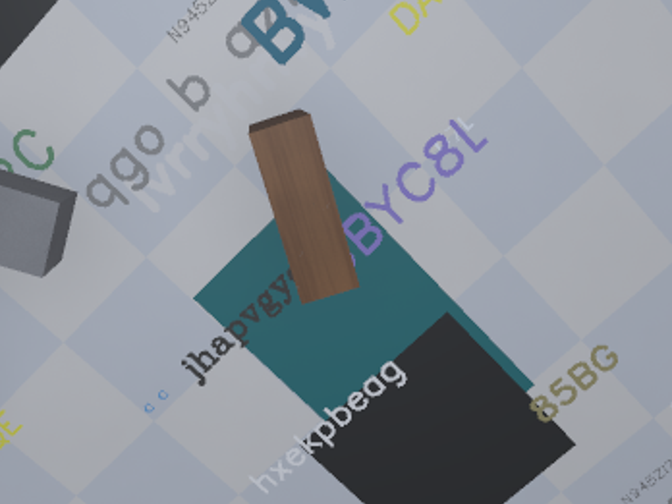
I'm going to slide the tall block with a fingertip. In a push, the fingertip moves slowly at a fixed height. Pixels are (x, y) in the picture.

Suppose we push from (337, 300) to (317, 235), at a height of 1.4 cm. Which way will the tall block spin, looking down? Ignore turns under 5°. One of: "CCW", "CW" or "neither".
neither
